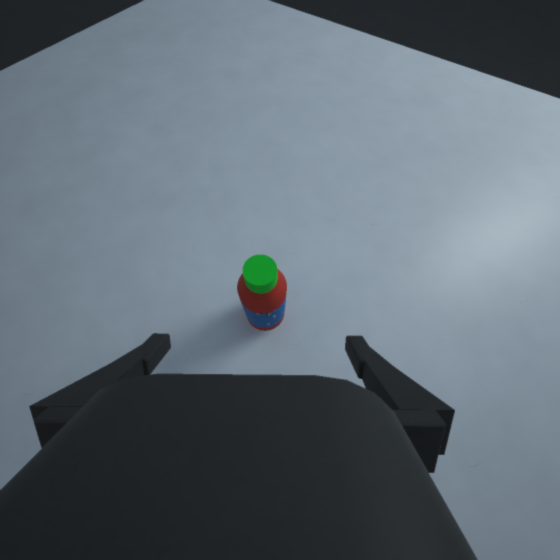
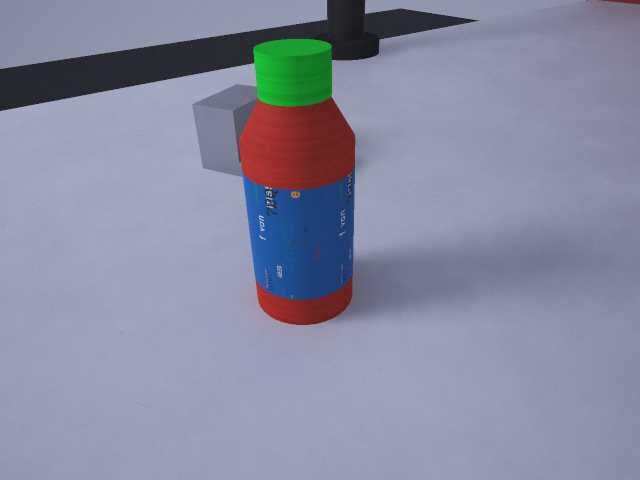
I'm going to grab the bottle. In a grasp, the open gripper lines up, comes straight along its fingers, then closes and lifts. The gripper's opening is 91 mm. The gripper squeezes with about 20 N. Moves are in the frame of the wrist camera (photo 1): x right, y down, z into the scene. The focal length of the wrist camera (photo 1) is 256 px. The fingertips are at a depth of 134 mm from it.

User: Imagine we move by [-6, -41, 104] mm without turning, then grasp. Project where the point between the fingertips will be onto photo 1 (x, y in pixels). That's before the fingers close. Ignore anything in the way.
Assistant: [260, 270]

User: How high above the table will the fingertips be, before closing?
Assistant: 84 mm

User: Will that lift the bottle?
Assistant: Yes.

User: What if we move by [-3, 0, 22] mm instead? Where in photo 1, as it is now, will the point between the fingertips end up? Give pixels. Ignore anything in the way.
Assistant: [257, 333]

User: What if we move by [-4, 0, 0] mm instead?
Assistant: [251, 341]
